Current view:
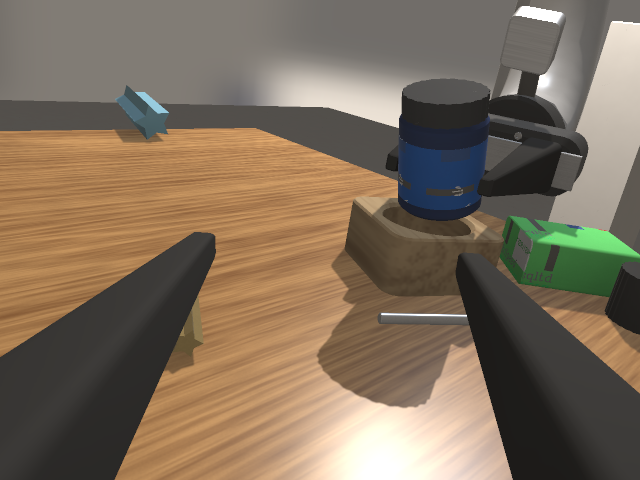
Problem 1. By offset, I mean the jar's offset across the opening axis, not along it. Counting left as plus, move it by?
4.3 mm
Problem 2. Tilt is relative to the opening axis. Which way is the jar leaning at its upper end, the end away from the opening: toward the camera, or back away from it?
Toward the camera
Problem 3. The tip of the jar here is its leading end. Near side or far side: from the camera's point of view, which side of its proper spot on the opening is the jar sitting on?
Far side
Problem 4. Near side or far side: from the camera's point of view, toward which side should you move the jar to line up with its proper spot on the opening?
Near side
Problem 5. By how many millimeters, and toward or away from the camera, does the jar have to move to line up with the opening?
3.2 mm toward the camera.
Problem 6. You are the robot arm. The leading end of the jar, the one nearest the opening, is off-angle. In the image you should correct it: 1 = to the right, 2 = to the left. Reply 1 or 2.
2
